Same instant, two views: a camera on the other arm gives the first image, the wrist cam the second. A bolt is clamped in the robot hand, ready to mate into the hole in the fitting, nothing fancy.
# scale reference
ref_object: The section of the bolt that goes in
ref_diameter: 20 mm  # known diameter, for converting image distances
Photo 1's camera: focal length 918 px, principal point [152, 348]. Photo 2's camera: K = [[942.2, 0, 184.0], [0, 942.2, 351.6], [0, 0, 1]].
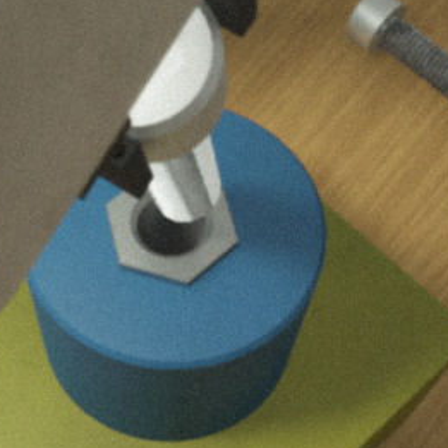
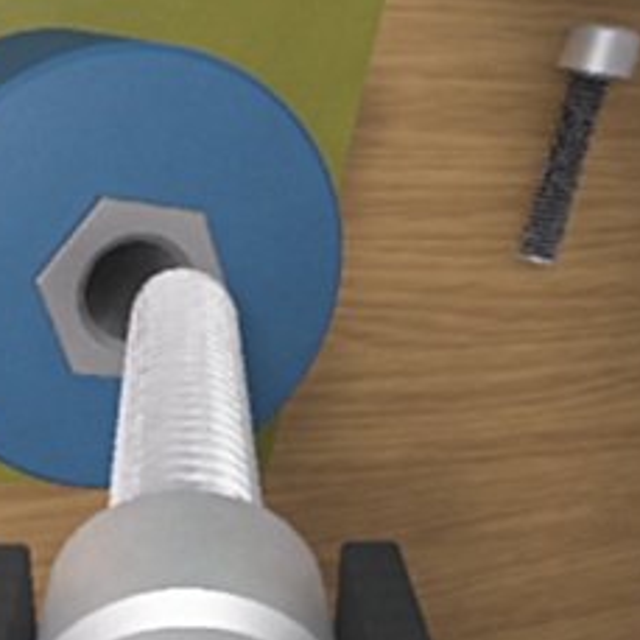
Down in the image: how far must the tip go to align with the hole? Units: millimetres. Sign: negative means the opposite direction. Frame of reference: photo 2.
-1.3
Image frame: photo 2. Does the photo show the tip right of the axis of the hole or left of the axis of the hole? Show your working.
Tip at [183, 316], hole at [138, 294]
Gap along the axis ≈ 12.2 mm
Pushed straight in, it lands at [163, 297]
Its miss has a component of 25.2 px right
Scale that way ≈ 4.77 px/mm
Offset = 25.2 / 4.77 = 5.3 mm
=> right
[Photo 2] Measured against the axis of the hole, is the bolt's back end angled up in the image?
no
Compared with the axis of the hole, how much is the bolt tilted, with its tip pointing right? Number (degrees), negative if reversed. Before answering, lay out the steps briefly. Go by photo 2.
Tip at [183, 316]
50 mm back along its center line: [184, 454]
If it were straight, that would be at [300, 422]
The difference has a component of 108.7 px left
At about 6.52 px/mm, that's 108.7 / 6.52 = 16.7 mm
Its back end leans asin(16.7 / 50) = 20° that way, so its tip points right
=> 20
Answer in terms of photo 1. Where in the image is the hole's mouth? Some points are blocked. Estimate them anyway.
[171, 221]
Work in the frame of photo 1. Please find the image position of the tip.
[186, 189]
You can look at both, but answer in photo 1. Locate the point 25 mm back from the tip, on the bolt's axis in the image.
[178, 165]
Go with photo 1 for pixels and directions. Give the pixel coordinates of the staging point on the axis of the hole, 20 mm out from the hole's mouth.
[173, 184]
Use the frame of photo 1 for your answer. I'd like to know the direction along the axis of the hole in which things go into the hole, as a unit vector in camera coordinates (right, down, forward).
[0.00, 0.39, 0.92]
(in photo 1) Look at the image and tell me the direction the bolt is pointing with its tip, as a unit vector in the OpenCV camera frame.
[0.13, 0.08, 0.99]
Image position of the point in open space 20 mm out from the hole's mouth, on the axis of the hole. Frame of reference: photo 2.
[170, 326]
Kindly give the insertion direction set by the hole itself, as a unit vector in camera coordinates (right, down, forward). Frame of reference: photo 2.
[-0.34, -0.34, 0.88]
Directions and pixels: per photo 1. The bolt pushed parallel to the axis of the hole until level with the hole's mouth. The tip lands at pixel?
[185, 211]
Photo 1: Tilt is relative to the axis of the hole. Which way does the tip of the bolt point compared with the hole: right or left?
Right
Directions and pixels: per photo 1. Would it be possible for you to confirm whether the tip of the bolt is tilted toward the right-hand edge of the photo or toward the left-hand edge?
It is tilted toward the right-hand edge.
